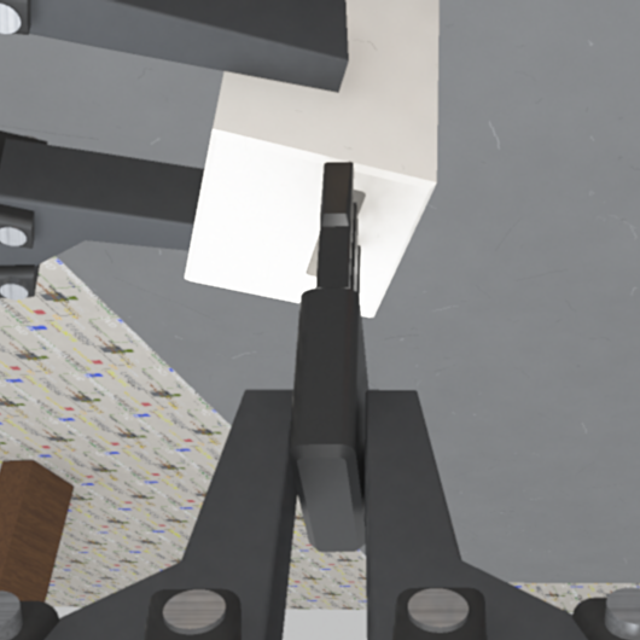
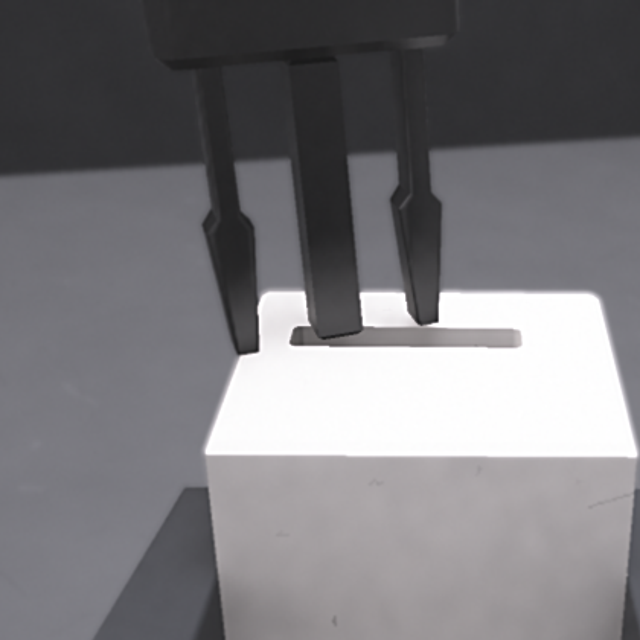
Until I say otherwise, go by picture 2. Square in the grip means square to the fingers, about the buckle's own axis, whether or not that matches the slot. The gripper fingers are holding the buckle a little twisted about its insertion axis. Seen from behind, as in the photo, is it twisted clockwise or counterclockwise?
Counterclockwise

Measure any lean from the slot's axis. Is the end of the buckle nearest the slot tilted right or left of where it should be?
right

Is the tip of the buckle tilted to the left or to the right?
The tip is tilted to the right.

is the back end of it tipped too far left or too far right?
left

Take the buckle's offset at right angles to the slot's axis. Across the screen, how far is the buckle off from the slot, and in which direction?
6 mm to the left

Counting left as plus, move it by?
-6 mm

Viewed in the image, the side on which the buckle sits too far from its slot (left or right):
Left

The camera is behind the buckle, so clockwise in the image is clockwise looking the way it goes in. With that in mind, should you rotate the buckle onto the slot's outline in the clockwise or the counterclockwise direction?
Rotate it in the clockwise direction.

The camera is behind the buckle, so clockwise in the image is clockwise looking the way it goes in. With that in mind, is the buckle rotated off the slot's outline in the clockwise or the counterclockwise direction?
It's rotated off in the counterclockwise direction.
